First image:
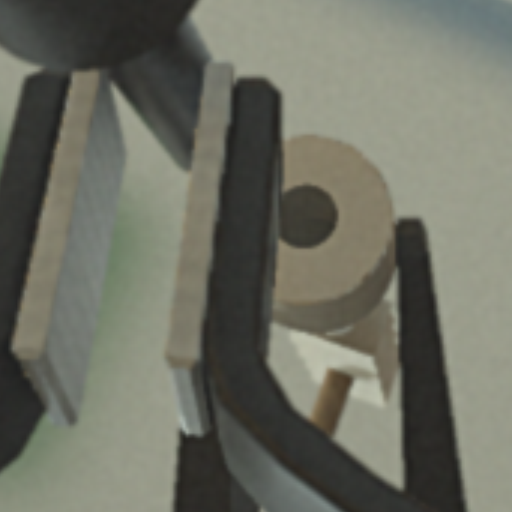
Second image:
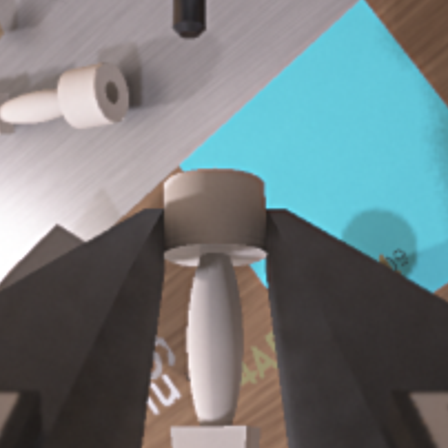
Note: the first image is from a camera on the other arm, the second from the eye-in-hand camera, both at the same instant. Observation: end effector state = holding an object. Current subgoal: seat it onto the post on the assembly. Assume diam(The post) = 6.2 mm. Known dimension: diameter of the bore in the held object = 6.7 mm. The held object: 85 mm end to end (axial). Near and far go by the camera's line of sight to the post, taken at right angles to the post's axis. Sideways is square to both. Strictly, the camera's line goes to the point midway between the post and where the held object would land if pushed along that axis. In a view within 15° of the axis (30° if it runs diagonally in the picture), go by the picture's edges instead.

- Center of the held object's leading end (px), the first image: [304, 216]
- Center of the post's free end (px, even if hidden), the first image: [209, 141]
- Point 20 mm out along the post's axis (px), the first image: [247, 201]
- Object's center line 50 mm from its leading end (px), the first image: [342, 327]
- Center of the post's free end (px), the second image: [189, 34]
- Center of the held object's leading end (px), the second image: [214, 184]
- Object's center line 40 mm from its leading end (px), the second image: [216, 418]
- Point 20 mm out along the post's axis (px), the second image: [188, 142]
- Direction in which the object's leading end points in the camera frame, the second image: [-0.01, -0.97, 0.25]
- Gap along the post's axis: 27.5 mm
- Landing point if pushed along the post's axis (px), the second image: [214, 35]
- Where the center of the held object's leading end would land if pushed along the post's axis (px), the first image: [269, 138]
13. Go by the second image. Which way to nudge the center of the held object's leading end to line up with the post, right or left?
Left
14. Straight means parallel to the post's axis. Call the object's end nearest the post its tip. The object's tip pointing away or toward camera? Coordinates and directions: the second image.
away
